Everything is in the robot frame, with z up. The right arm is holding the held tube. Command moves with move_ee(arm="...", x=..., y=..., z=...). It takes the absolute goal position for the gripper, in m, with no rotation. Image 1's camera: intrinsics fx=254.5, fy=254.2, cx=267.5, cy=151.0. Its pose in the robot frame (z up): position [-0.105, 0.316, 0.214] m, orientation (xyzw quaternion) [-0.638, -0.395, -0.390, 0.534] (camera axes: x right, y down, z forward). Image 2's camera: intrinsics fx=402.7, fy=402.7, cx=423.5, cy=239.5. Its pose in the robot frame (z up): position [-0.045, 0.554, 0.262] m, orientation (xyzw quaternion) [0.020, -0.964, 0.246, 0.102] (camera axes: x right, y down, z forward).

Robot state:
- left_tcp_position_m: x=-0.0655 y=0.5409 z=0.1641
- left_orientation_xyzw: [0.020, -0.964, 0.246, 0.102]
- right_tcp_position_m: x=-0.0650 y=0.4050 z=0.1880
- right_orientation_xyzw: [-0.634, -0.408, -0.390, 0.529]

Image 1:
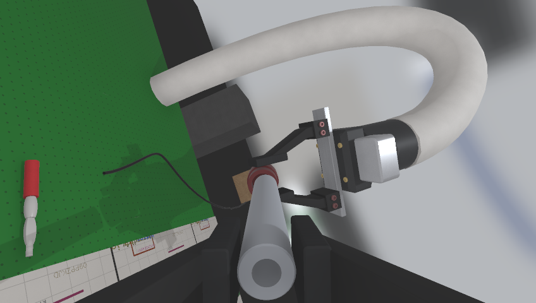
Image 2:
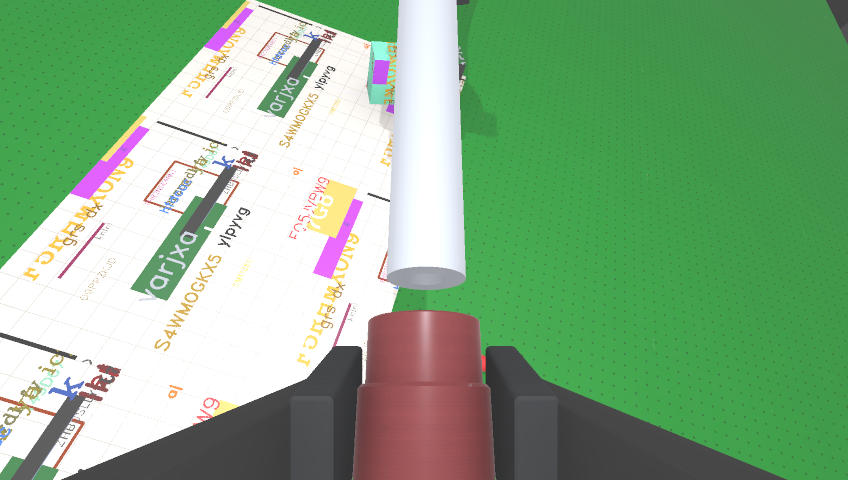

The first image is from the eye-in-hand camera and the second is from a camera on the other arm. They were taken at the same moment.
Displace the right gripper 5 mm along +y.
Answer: move_ee(arm="right", x=-0.0650, y=0.4100, z=0.1880)

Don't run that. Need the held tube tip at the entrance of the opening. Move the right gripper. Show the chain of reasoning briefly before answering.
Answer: Now at x=-0.0650 y=0.4050 z=0.1880
Move by x=-0.0001 y=0.0092 z=-0.0034
x: -0.0650 - 0.0001 = -0.0651
y: 0.4050 + 0.0092 = 0.4142
z: 0.1880 - 0.0034 = 0.1846
Answer: move_ee(arm="right", x=-0.0651, y=0.4142, z=0.1846)
